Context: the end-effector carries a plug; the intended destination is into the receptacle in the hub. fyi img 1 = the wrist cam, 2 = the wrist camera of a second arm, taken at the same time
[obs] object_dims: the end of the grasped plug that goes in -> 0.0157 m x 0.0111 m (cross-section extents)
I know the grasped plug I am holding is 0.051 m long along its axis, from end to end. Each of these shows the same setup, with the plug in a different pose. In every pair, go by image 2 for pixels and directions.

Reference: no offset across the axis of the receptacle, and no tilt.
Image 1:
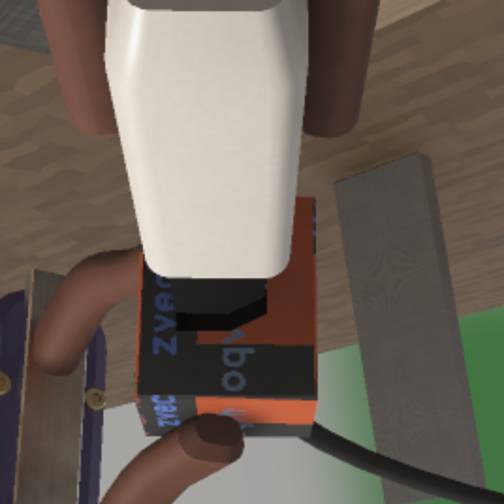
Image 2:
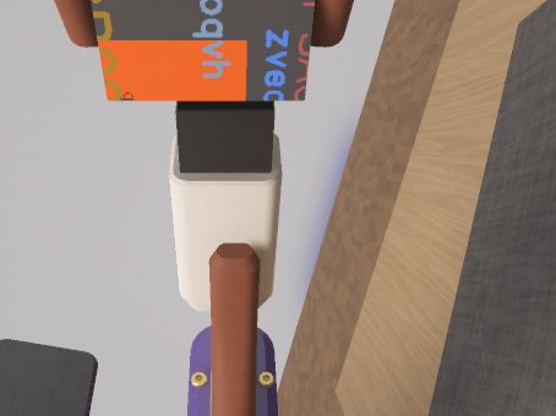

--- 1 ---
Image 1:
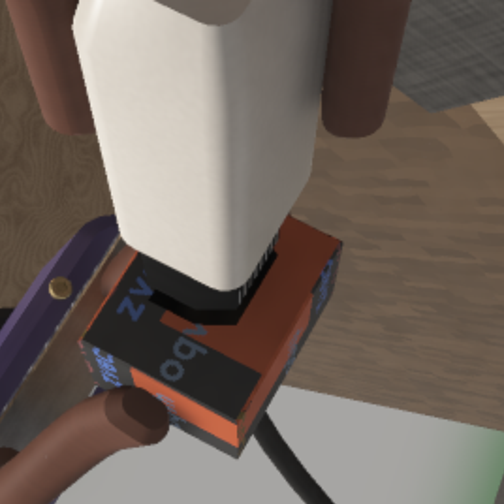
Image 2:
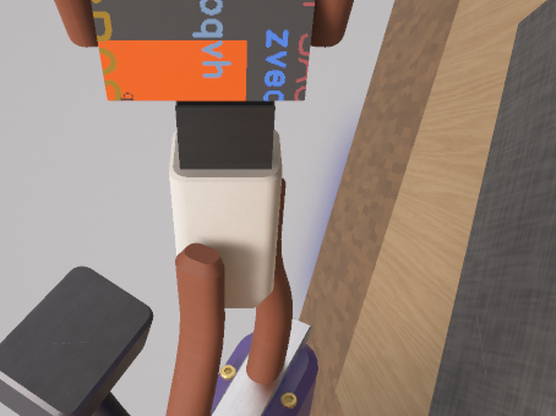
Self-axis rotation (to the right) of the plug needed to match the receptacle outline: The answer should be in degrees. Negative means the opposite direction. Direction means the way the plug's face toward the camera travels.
0
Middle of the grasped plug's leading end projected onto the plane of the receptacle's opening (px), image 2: [225, 63]
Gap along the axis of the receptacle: 4.2 mm

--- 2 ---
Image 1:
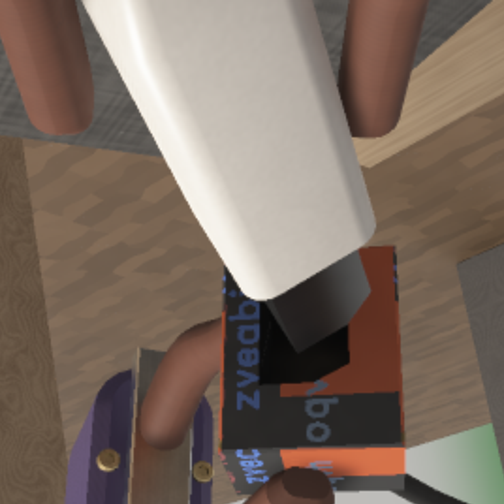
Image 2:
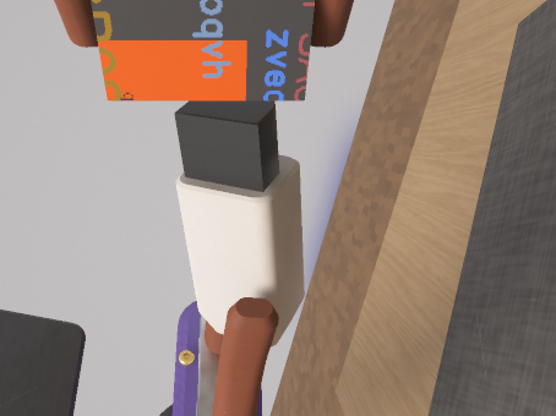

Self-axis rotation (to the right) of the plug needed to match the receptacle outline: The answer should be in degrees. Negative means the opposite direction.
+28
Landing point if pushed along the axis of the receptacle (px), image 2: [230, 59]
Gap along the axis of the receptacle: 8.3 mm

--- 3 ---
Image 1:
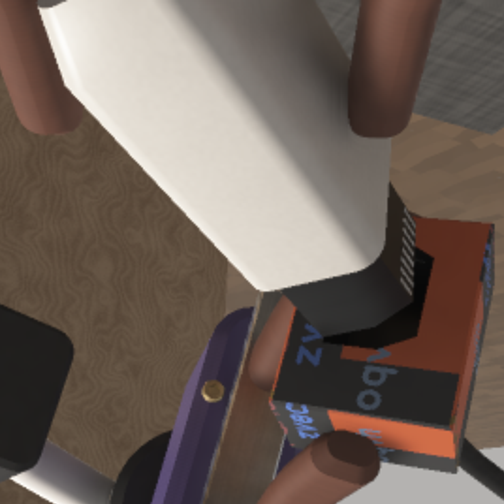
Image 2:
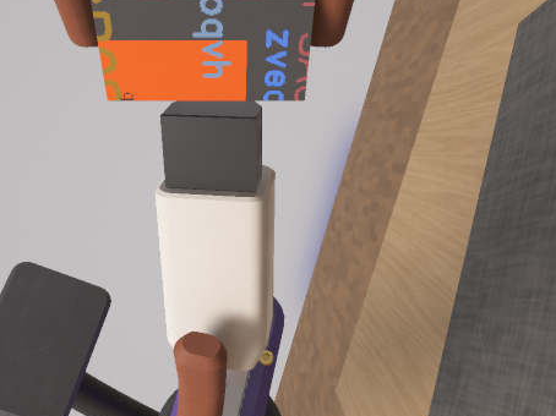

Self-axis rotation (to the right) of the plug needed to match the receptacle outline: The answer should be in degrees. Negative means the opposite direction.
+10
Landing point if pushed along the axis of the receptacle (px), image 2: [213, 63]
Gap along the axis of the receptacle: 7.8 mm

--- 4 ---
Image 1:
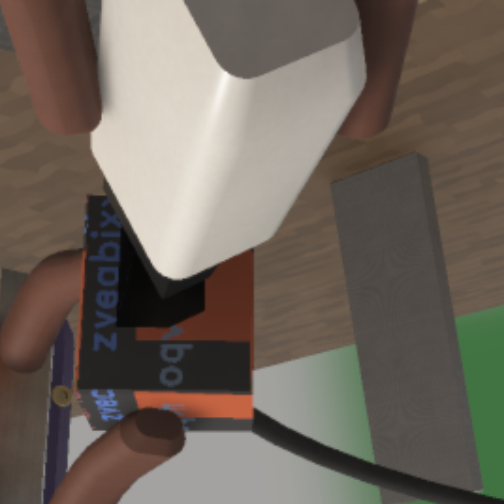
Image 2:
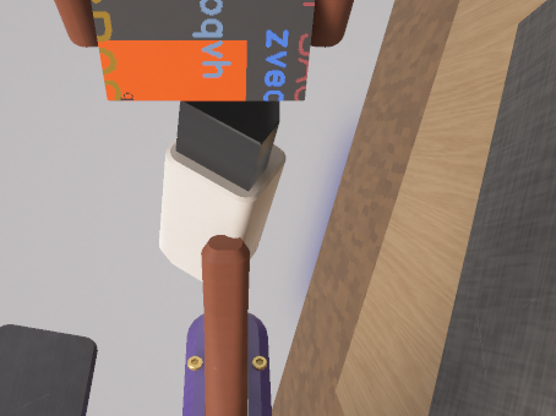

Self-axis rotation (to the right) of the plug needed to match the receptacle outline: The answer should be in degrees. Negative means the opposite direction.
+30
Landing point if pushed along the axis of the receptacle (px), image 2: [237, 57]
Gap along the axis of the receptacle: 8.4 mm
